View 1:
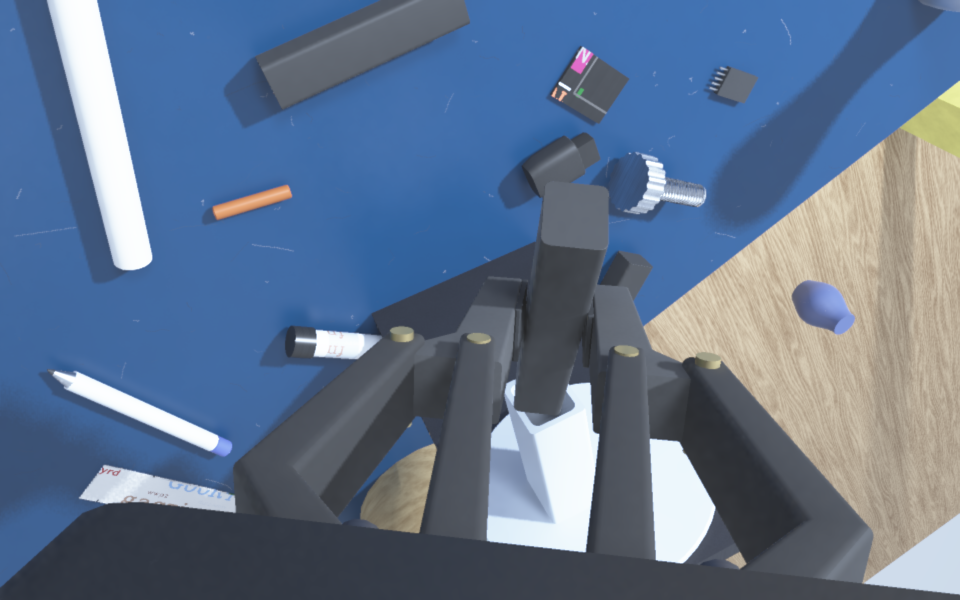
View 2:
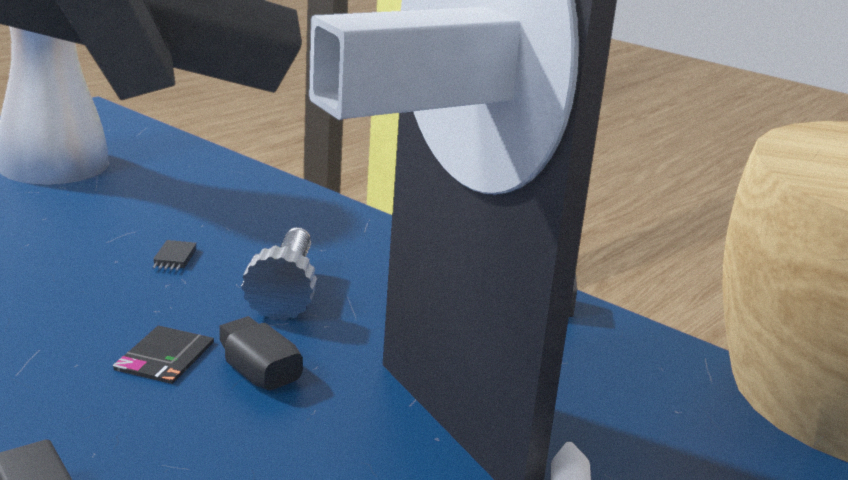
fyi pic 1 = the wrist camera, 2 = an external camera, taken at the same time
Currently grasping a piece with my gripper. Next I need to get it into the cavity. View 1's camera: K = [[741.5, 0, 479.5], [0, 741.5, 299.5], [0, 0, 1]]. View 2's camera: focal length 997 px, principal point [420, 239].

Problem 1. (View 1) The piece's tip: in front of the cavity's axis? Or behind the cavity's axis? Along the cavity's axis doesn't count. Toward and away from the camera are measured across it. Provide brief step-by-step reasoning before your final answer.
View 1: tip at [538, 386], cavity at [542, 397]
View 2: tip at [284, 51], cavity at [326, 67]
Let g be the gap along the axis, d the offset away from view 1's camera, and s the offset to the right in view 1
s ≈ -0.5 mm
In view 1 it looks 3.3 mm out along the axis: 0.63 g + 0.77 d = 3.3
In view 2 it looks 9.6 mm out along the axis: 0.91 g + 0.24 d + 0.35 s = 9.6
Solving: g = 12.3 mm, d = -5.7 mm
Answer: in front

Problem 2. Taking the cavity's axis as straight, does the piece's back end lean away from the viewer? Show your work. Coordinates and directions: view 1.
Tip at [538, 386]
50 mm back along its center line: [559, 290]
If it were straight, that would be at [510, 259]
The difference has a component of 32.8 px toward the viewer
At about 2.69 px/mm, that's 32.8 / 2.69 = 12.2 mm
Its back end leans asin(12.2 / 50) = 14° that way, so its tip points away from the viewer
Answer: no

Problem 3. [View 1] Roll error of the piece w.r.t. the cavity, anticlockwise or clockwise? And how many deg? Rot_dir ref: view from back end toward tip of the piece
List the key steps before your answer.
Across its tip, its midline runs from [515, 383] to [561, 389]
Matched to the cavity, that would run from [517, 394] to [559, 378]
So it's rolled about 30° clockwise
Answer: 30 deg clockwise

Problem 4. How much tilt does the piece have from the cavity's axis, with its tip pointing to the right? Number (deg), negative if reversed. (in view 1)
-11
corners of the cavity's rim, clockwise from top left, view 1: [508, 387], [549, 368], [578, 407], [534, 428]
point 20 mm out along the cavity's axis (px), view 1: [533, 354]
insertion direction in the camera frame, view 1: [0.19, 0.71, 0.67]
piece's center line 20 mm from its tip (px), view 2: [205, 29]
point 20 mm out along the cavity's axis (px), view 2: [251, 73]
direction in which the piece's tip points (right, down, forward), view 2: [0.85, 0.16, 0.50]
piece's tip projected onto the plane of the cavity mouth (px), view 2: [330, 48]
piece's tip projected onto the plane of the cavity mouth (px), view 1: [544, 412]
